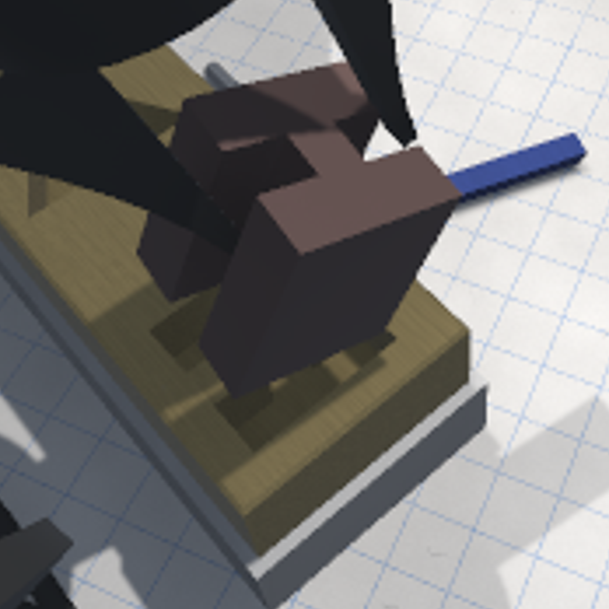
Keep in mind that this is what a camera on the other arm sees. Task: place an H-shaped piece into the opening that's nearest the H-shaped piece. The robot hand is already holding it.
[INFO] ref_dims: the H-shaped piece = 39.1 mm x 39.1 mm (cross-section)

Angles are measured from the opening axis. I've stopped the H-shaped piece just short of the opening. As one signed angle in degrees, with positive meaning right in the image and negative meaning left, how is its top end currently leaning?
23°

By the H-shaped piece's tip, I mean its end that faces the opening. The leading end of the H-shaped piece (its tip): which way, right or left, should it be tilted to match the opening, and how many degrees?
Right, 23°

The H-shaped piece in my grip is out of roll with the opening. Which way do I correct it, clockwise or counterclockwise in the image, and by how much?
Counterclockwise, by 4°.
